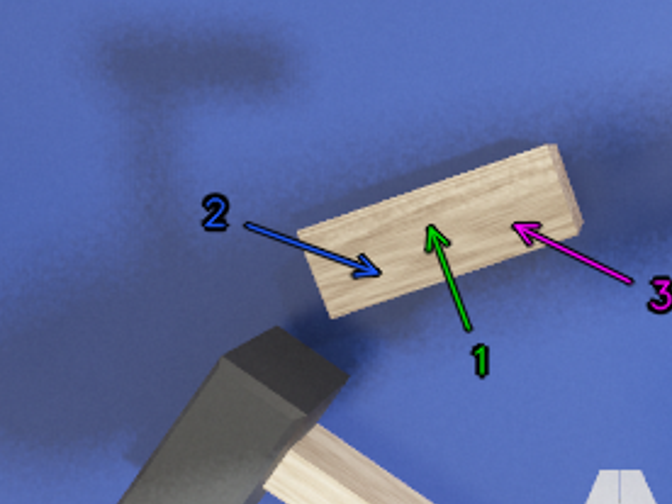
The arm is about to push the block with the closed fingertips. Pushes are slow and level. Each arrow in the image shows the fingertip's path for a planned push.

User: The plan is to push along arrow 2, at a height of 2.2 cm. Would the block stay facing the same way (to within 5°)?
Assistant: No
